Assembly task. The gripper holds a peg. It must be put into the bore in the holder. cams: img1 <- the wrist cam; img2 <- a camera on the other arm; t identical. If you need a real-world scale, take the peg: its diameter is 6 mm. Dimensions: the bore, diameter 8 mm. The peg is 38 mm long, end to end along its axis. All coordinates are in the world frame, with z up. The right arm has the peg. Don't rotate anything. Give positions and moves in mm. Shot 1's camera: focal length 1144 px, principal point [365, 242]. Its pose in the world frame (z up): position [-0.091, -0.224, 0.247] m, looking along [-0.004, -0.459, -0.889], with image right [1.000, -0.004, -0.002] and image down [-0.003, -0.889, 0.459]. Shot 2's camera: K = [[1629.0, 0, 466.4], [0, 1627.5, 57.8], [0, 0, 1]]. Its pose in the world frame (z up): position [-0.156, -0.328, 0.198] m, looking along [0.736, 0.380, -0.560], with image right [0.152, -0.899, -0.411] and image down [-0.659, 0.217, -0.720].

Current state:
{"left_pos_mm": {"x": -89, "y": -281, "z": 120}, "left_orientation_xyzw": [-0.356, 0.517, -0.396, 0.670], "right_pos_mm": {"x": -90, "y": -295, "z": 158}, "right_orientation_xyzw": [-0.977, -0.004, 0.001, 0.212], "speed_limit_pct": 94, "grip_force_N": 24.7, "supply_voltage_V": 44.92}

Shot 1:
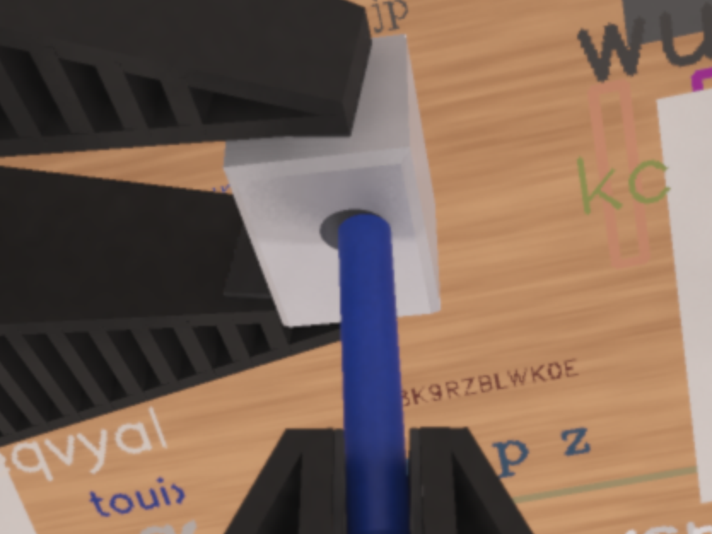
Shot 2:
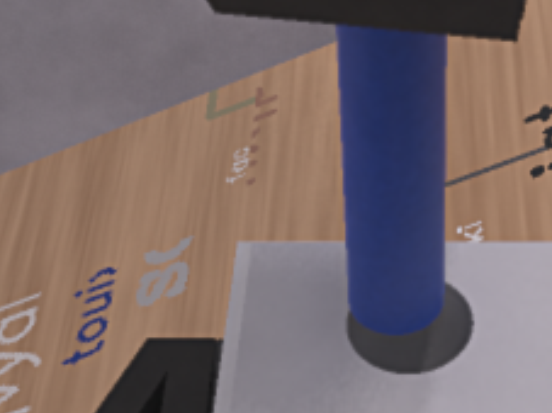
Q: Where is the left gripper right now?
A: {"x": -89, "y": -281, "z": 120}
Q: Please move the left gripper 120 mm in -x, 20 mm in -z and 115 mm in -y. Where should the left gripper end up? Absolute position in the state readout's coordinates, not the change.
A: {"x": -209, "y": -396, "z": 100}
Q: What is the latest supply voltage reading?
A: 44.92 V
